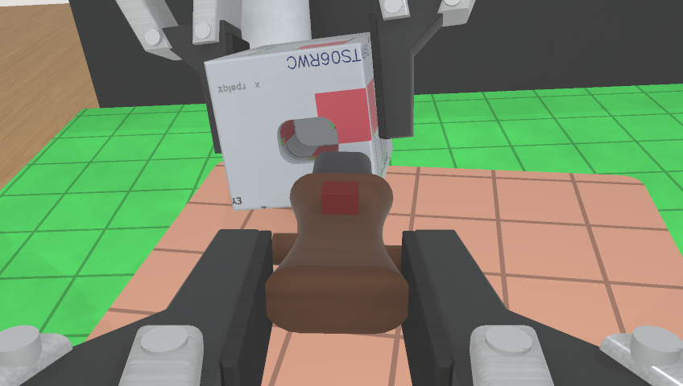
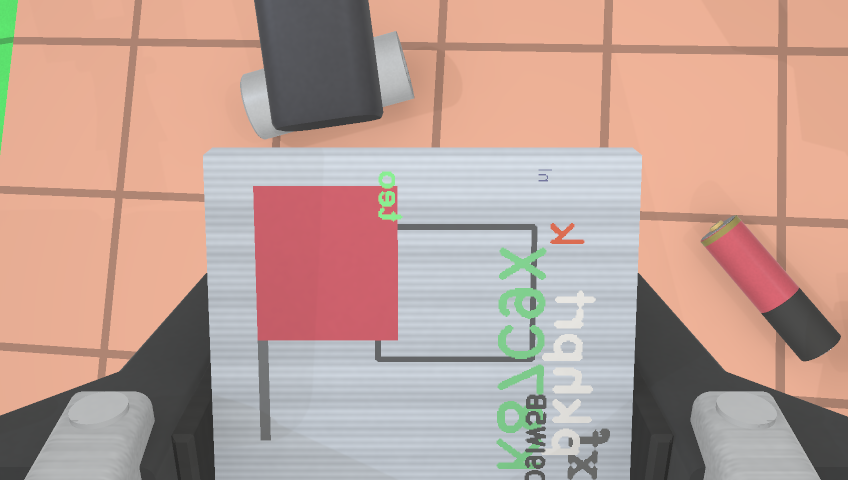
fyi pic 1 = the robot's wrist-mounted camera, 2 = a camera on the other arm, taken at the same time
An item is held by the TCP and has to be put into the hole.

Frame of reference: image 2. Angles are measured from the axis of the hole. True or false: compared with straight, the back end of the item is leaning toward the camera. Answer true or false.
false
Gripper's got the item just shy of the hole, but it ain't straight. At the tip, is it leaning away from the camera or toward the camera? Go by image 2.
Toward
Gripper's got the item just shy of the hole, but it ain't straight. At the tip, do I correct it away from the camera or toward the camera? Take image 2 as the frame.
Away
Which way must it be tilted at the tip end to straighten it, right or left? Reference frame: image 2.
left
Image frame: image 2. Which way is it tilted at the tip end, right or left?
right
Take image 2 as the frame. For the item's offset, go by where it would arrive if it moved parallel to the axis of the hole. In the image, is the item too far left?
Yes
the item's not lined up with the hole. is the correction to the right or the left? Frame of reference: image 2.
to the right
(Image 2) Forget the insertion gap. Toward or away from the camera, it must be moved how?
Toward the camera
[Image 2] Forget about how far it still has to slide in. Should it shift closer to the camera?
Yes
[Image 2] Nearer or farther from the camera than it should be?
farther
